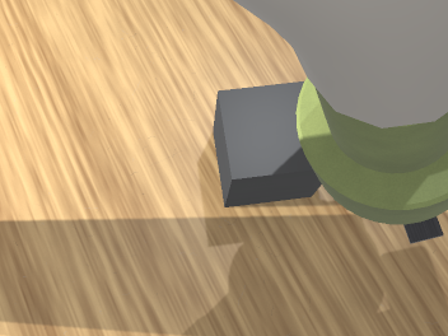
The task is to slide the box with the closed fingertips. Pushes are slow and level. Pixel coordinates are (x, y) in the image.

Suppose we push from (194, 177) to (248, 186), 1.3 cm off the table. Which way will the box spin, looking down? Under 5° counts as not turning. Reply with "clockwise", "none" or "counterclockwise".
counterclockwise
